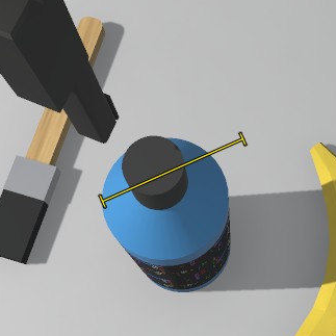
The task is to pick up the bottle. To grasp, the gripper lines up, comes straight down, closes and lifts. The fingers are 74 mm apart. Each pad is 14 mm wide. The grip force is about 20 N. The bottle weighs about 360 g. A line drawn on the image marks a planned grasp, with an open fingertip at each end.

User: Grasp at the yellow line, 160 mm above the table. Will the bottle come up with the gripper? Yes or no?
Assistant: Yes
